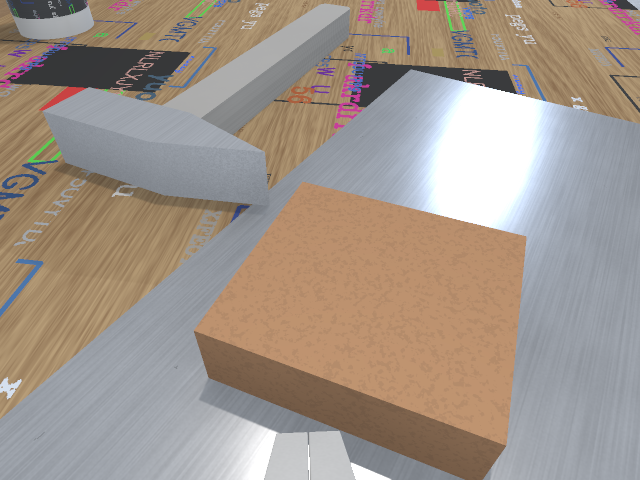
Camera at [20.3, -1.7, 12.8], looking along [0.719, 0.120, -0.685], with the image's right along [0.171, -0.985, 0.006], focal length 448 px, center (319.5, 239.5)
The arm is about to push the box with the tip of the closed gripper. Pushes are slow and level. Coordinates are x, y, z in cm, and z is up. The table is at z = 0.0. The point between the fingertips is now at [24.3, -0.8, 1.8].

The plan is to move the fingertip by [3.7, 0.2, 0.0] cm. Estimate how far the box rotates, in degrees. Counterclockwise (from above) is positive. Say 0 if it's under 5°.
-8
